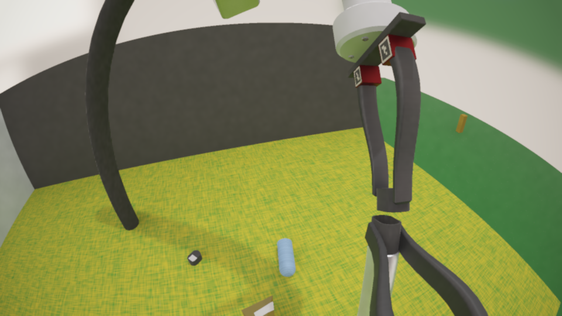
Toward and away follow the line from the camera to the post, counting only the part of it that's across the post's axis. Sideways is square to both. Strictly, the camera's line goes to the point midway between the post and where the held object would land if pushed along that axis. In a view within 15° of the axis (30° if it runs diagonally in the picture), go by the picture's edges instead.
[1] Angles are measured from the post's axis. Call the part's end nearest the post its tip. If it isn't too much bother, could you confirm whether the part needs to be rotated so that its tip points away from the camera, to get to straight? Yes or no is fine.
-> Yes

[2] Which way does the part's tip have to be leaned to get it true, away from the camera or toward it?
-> Away

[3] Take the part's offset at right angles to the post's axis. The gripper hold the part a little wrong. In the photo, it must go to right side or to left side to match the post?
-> Left side

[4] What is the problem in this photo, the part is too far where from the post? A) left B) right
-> B

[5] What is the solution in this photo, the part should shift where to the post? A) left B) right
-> A

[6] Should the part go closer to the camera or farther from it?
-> Closer

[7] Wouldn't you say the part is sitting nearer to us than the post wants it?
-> No

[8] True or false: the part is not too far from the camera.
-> False

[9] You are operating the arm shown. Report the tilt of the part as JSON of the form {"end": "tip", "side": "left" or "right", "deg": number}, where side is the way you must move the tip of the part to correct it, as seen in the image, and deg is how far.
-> {"end": "tip", "side": "left", "deg": 4}
